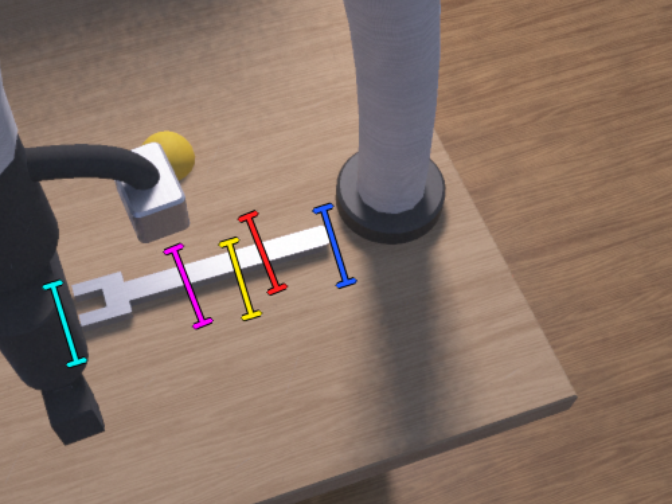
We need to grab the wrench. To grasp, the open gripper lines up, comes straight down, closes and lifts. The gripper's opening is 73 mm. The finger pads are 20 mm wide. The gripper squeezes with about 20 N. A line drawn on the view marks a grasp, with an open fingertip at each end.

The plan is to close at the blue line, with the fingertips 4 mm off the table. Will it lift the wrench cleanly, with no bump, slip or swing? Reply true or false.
false
